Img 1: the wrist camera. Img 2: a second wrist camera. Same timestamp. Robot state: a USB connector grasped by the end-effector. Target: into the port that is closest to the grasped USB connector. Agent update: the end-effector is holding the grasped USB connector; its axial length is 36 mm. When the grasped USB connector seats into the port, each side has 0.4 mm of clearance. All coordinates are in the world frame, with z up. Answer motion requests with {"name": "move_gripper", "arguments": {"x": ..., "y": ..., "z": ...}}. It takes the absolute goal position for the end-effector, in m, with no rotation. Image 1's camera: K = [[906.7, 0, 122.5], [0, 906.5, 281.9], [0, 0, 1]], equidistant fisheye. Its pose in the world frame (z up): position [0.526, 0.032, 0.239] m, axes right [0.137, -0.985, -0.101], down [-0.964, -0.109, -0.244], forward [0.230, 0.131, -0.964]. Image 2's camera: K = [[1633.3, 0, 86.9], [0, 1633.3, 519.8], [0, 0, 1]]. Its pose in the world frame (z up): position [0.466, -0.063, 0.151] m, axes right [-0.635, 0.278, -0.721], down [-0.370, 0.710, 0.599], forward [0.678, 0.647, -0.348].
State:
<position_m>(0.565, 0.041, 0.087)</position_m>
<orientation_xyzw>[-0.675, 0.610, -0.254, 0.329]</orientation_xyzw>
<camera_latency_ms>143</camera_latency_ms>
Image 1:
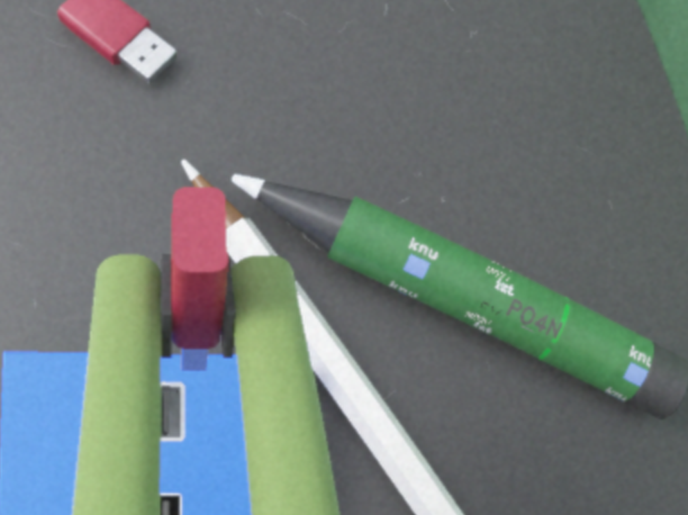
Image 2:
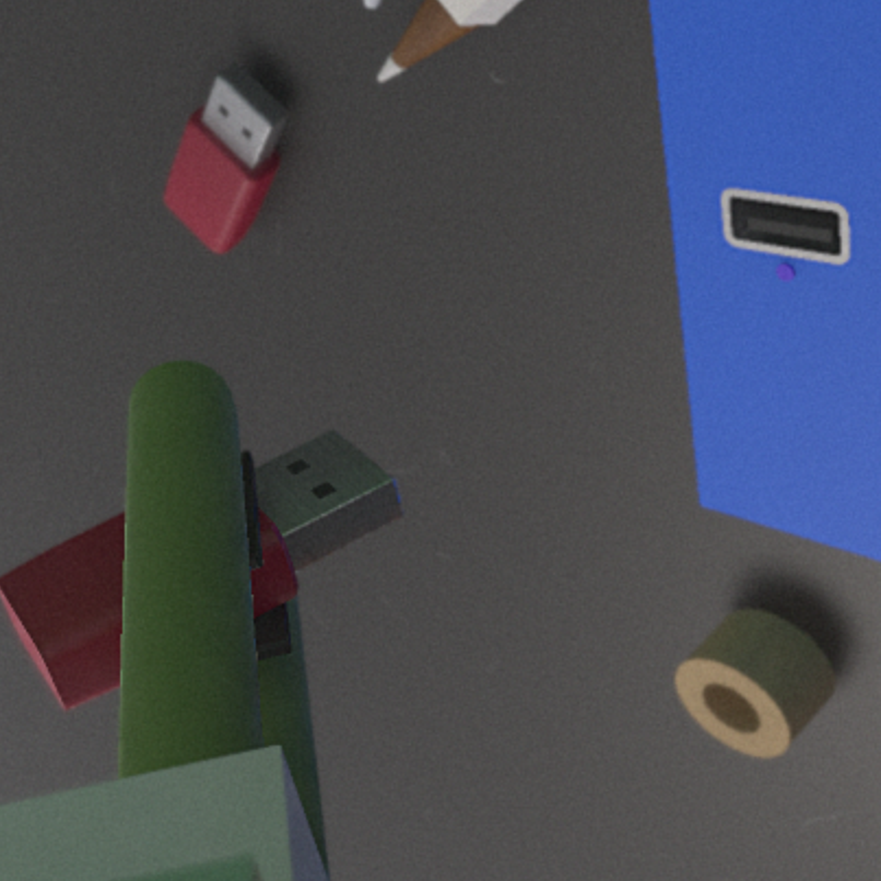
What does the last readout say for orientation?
[-0.675, 0.610, -0.254, 0.329]

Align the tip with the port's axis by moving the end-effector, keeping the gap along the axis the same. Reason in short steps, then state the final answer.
Now at (0.565, 0.041, 0.087)
Move by (-0.007, 0.000, 0.000)
x: 0.565 - 0.007 = 0.558
y: 0.041 + 0.000 = 0.041
z: 0.087 + 0.000 = 0.087
Answer: {"name": "move_gripper", "arguments": {"x": 0.558, "y": 0.041, "z": 0.087}}
